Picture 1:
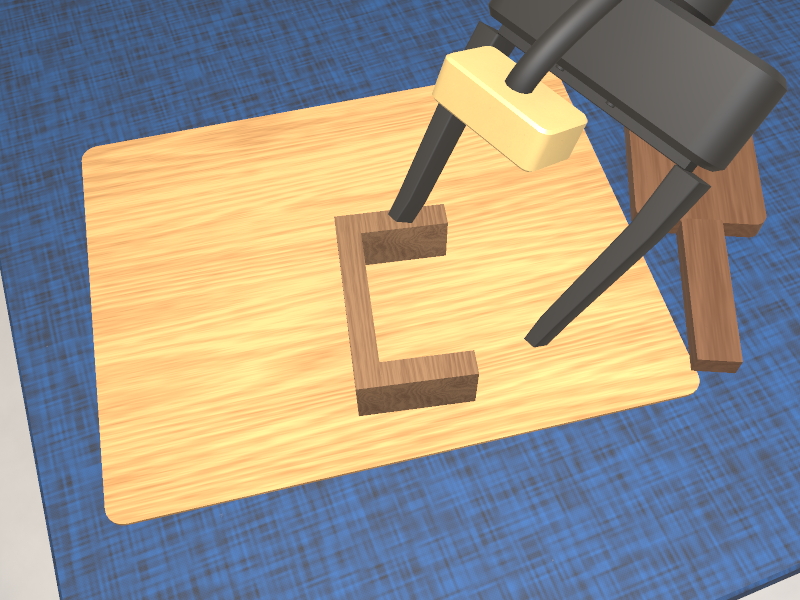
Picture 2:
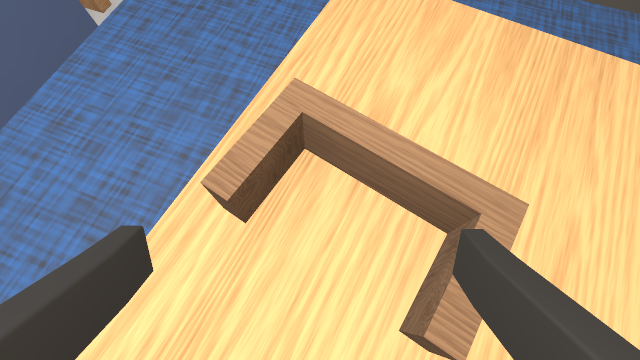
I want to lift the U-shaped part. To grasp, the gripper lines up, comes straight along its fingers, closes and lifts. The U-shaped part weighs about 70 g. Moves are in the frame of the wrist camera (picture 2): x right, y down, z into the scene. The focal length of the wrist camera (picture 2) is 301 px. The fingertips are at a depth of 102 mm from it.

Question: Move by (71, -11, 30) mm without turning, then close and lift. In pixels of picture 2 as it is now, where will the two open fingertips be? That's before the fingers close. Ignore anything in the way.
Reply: (350, 209) and (586, 211)

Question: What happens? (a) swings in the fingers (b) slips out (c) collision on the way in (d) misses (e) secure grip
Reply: e

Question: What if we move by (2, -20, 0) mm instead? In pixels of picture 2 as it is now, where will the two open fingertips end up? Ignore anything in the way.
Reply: (154, 191) and (462, 194)

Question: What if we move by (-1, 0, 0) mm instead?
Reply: (144, 248) and (452, 251)
